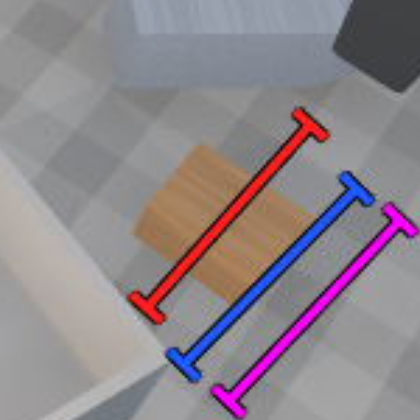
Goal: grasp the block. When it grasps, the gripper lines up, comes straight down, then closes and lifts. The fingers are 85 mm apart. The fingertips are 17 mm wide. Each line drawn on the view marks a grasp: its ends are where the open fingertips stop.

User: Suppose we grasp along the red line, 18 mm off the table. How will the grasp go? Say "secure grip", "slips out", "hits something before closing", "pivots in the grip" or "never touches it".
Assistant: secure grip
